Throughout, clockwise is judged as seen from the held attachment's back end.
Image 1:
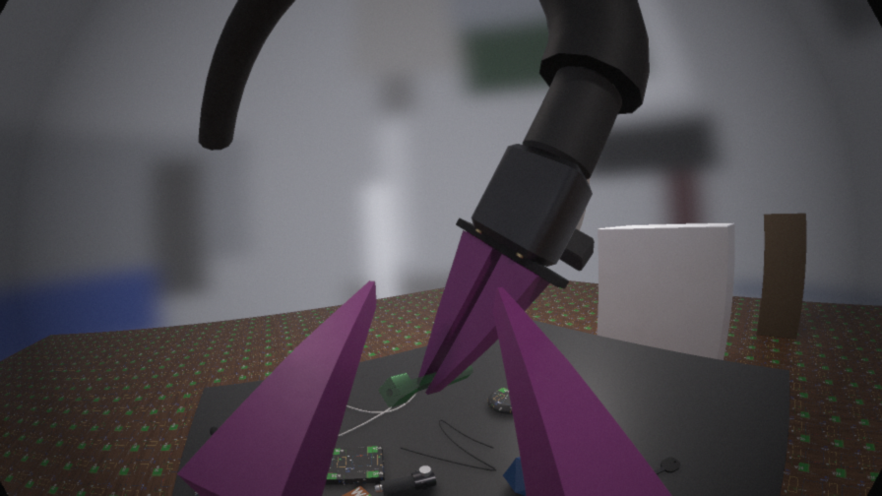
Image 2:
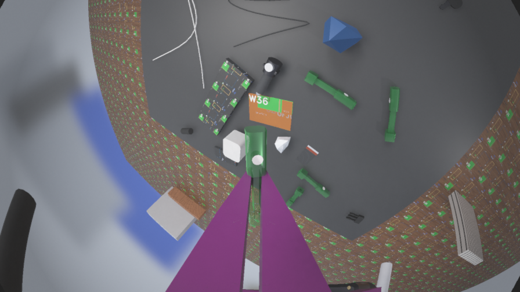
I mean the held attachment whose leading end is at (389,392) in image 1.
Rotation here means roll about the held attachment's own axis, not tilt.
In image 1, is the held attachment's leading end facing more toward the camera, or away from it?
toward
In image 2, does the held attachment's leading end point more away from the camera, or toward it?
away
